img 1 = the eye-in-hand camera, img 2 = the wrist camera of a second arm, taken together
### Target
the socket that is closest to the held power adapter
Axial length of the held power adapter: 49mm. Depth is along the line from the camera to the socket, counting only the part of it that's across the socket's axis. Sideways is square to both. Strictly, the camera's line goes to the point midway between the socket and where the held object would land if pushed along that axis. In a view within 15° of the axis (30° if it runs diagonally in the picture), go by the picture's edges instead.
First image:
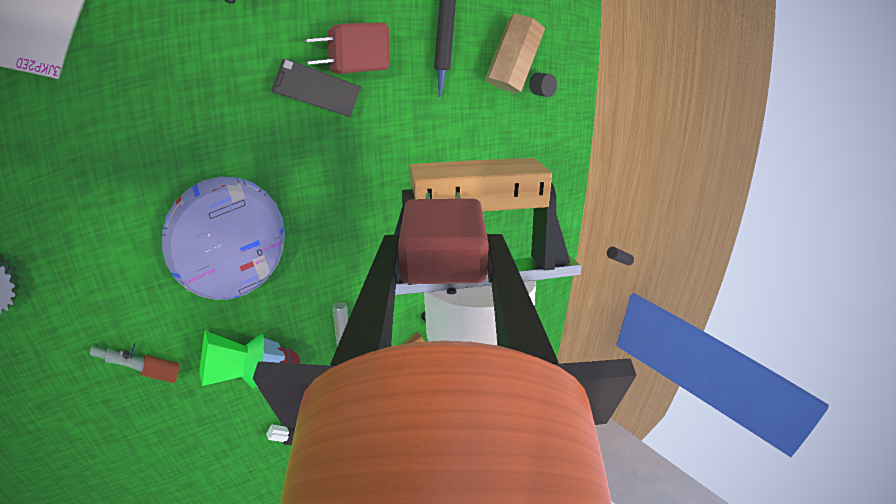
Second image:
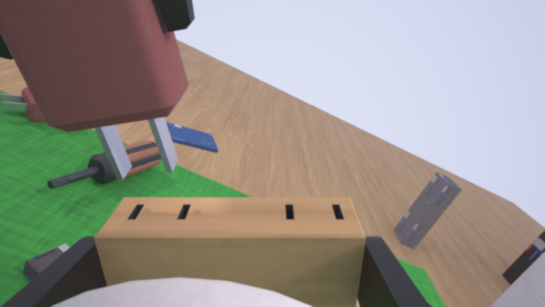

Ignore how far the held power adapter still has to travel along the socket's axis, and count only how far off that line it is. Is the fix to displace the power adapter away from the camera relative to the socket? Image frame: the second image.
No
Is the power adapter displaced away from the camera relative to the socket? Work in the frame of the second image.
Yes
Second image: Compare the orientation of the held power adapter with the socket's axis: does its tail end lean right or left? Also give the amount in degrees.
left, 10°
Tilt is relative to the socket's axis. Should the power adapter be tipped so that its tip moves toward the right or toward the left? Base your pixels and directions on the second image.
Its tip should move toward the left.
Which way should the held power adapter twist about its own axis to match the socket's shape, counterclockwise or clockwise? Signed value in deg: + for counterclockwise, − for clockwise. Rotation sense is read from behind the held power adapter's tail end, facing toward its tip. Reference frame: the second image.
0
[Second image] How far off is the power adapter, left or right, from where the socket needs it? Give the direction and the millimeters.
1.0 mm left
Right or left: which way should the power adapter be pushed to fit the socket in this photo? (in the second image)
It should be pushed to the right.
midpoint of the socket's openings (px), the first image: (443, 194)
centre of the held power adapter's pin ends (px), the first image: (443, 199)
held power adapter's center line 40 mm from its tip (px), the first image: (443, 251)
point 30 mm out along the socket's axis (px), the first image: (456, 223)
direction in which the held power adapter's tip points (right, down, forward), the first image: [-0.01, -0.55, 0.84]
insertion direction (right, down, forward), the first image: [-0.17, -0.49, 0.85]
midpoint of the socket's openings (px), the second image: (160, 211)
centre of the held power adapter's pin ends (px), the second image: (149, 170)
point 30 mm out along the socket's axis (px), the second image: (141, 100)
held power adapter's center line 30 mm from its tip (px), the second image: (103, 52)
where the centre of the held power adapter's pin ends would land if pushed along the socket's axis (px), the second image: (155, 206)
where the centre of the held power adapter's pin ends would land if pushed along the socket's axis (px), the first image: (439, 189)
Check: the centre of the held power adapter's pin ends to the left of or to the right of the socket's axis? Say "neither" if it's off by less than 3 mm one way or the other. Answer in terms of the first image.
neither
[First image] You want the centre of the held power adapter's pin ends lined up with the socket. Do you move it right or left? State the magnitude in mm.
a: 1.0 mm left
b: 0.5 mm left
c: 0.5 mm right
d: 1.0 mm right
d
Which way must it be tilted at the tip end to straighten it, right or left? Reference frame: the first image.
left
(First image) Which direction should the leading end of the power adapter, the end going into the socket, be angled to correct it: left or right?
left
